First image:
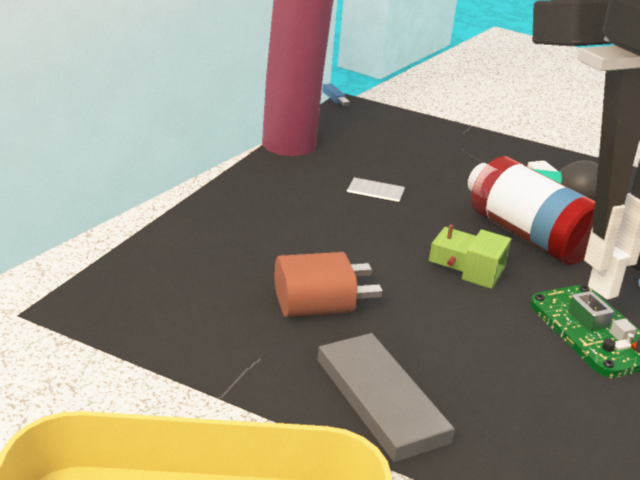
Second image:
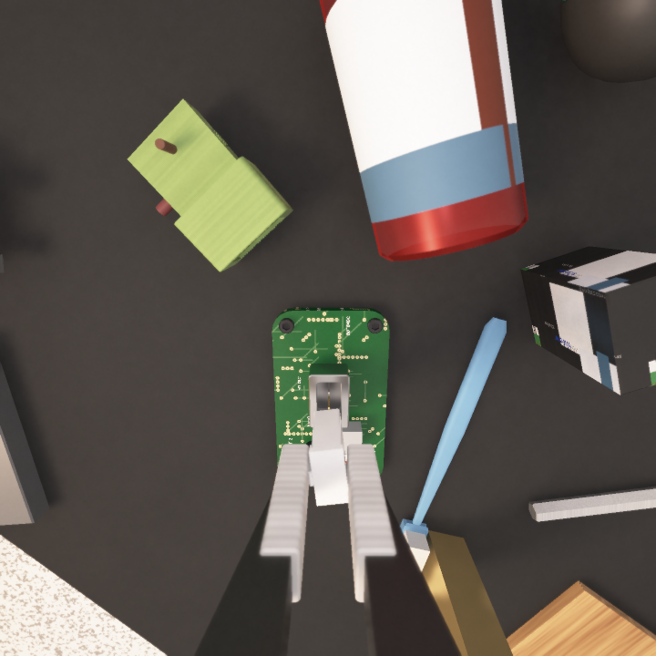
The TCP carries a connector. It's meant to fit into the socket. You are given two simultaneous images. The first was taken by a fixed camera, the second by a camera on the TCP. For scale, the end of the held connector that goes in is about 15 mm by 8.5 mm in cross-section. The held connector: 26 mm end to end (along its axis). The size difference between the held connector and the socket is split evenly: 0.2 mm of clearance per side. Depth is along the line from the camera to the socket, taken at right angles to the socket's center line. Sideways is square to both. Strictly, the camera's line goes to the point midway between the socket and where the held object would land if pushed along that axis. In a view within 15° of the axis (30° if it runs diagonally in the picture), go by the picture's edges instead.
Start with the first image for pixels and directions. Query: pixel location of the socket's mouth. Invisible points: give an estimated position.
(592, 302)
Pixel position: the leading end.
(602, 291)
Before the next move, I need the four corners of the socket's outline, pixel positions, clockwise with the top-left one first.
(577, 296), (590, 293), (608, 309), (595, 312)
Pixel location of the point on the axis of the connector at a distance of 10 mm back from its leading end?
(607, 275)
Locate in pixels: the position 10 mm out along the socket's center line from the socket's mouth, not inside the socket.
(597, 288)
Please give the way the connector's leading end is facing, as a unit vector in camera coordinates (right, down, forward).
[-0.06, 0.87, 0.48]
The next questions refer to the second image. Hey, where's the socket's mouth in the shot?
(329, 402)
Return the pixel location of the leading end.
(329, 430)
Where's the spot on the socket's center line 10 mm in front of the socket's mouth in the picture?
(329, 416)
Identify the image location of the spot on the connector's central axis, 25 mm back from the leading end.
(329, 476)
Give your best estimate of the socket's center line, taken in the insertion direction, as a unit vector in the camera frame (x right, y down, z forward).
[0.00, -0.28, 0.96]
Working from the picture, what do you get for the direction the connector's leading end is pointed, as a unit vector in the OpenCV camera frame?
[0.00, -0.24, 0.97]
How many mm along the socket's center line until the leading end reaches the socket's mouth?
10.9 mm
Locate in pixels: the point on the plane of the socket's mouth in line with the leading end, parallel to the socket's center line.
(329, 414)
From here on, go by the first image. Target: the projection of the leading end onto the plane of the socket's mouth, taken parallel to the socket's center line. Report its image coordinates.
(598, 307)
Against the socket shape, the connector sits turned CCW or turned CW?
CCW
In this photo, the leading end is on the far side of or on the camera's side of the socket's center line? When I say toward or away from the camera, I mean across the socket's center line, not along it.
Camera's side
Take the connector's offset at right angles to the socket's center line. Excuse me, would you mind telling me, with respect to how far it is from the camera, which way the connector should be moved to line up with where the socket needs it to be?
Farther from the camera
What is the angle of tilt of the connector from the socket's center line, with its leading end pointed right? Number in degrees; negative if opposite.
2
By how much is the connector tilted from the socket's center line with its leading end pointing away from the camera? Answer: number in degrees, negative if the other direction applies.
-1
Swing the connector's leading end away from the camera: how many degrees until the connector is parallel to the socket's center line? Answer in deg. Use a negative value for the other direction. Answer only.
1
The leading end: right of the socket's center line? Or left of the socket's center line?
Right
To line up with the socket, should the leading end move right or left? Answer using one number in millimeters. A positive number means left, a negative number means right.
3.4
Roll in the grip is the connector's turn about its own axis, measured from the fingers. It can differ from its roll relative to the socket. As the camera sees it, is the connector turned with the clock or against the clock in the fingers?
against
